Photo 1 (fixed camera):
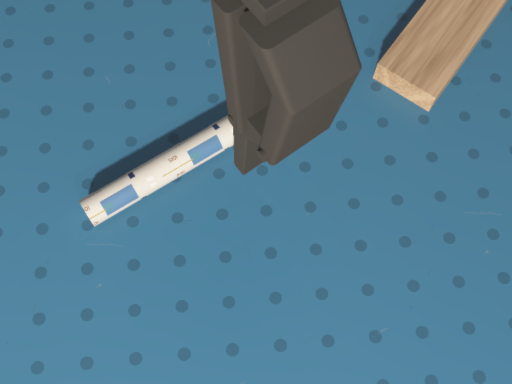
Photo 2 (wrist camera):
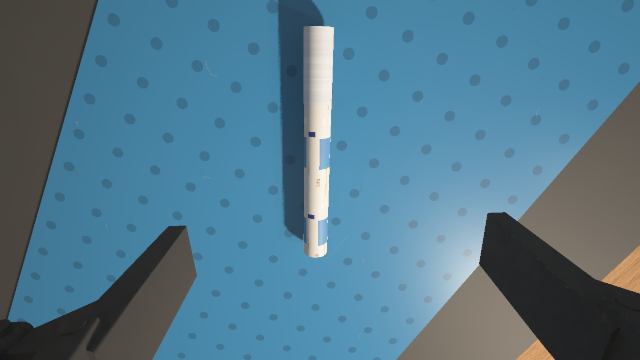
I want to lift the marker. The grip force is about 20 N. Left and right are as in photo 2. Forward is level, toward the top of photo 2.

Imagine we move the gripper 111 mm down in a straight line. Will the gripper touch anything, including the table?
Yes.
